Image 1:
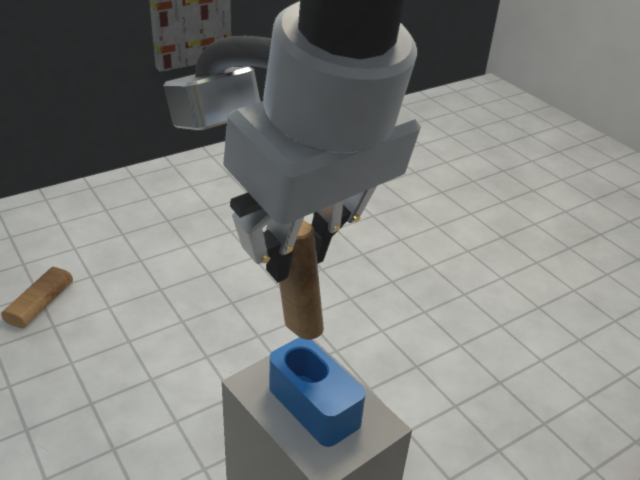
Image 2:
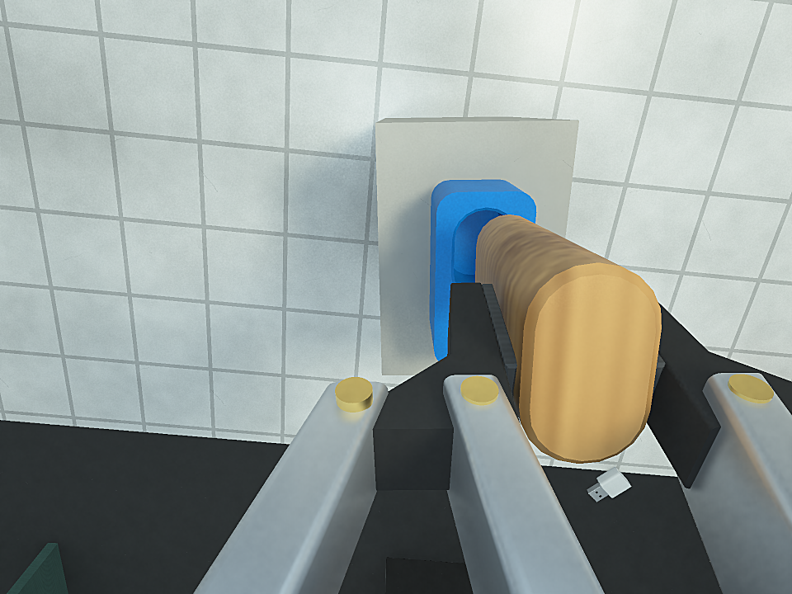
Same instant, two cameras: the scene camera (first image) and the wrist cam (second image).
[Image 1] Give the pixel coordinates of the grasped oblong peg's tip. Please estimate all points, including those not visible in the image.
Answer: (304, 327)
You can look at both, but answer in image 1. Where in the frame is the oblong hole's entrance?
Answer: (306, 364)
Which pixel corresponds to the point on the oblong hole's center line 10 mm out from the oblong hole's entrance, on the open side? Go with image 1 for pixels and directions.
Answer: (306, 352)
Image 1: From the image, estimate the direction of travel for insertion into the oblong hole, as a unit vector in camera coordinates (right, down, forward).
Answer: [-0.05, 0.80, 0.60]
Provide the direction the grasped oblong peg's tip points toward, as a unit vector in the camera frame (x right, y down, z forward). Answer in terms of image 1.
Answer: [0.08, 0.82, 0.56]
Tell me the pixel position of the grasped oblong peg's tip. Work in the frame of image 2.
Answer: (506, 265)
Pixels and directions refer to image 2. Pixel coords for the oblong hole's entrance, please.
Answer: (484, 256)
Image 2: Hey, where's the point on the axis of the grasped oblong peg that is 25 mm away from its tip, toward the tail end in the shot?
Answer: (522, 285)
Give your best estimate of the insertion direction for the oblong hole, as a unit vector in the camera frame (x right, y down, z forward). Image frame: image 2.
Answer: [0.01, -0.36, 0.93]
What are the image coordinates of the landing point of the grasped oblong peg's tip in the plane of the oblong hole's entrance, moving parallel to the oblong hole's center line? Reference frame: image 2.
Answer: (489, 240)
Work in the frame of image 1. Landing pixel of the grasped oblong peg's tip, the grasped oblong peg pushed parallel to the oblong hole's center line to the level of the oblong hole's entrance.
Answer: (302, 358)
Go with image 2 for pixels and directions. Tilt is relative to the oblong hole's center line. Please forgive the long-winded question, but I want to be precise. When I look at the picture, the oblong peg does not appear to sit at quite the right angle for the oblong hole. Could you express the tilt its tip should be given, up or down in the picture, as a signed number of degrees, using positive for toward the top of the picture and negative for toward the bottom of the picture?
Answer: +6.7°
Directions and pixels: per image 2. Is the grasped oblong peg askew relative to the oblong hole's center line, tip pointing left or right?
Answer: Right
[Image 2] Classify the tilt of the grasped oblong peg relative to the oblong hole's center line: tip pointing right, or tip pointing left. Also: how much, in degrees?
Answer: 4.0° right
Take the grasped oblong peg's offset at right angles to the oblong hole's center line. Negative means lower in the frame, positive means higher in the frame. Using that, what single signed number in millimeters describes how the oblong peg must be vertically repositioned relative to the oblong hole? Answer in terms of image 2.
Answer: -5.4 mm
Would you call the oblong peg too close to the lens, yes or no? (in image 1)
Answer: No
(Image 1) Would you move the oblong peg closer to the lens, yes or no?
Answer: Yes
